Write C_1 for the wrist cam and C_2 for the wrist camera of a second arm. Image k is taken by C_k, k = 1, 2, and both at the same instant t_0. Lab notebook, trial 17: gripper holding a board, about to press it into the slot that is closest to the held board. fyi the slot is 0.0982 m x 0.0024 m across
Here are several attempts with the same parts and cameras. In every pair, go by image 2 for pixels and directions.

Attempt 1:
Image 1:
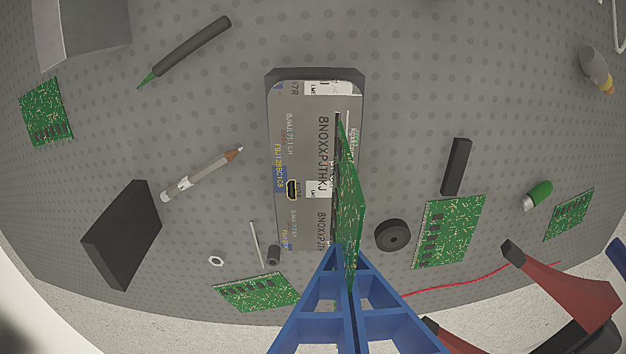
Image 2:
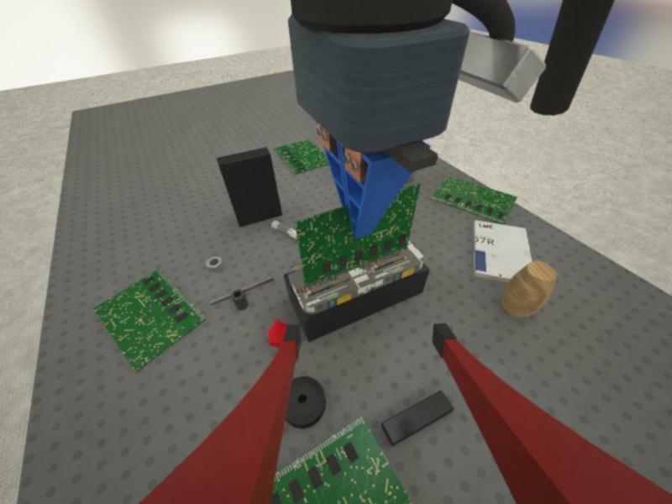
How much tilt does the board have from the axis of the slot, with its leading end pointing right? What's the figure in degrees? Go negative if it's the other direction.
0
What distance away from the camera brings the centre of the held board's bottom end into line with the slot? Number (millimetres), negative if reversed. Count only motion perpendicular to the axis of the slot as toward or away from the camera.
0
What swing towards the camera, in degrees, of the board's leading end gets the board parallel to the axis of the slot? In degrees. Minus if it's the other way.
0
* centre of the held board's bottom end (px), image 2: [358, 267]
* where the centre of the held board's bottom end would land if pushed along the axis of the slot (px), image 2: [358, 275]
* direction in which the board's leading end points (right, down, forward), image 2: [0.03, 0.70, 0.72]

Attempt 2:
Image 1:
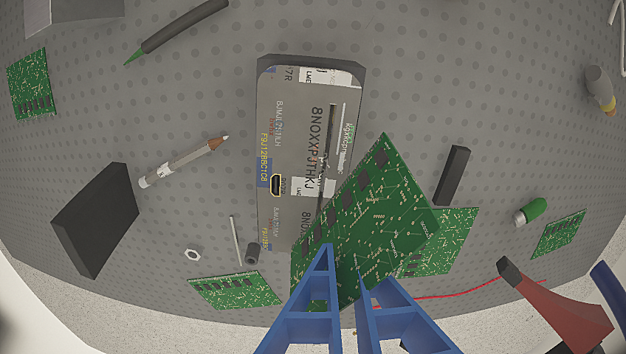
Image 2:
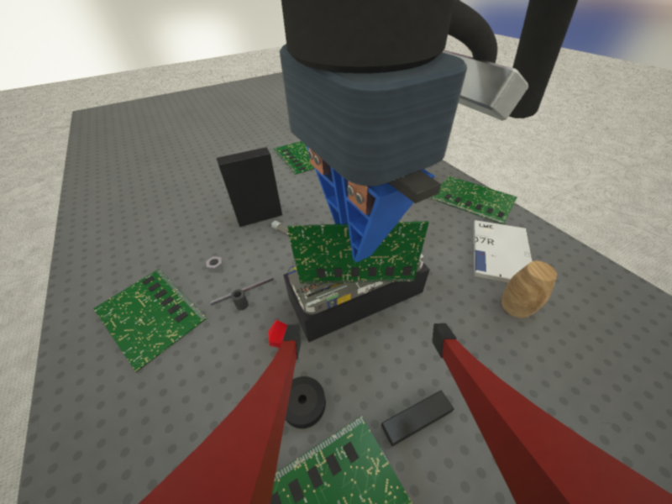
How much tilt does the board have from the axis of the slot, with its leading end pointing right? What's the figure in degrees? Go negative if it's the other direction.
1
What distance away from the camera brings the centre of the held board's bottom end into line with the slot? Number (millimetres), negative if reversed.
8
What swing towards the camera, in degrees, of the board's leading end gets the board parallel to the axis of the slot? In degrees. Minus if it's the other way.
3
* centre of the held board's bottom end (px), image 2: [356, 281]
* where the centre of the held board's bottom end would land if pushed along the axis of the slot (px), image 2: [356, 282]
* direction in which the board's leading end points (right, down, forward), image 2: [0.05, 0.65, 0.75]

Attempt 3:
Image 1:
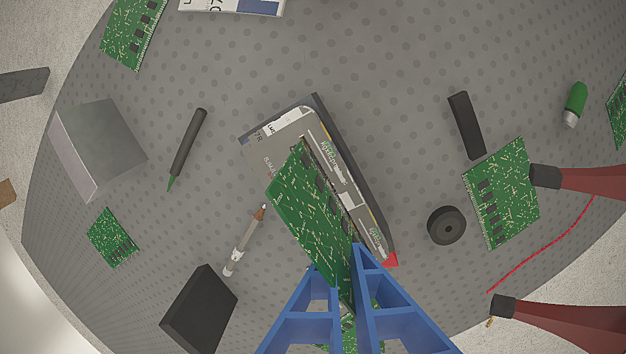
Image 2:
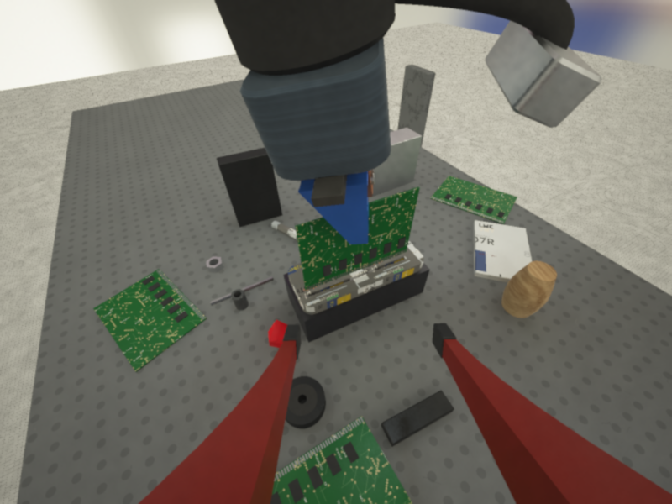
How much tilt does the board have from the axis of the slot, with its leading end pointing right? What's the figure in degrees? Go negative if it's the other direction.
0
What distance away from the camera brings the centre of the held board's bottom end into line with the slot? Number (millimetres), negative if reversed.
0
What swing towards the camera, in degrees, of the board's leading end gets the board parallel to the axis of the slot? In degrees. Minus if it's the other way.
0
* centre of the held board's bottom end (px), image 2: [358, 269]
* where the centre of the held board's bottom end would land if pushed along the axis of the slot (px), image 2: [358, 275]
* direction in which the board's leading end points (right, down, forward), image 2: [0.02, 0.69, 0.72]
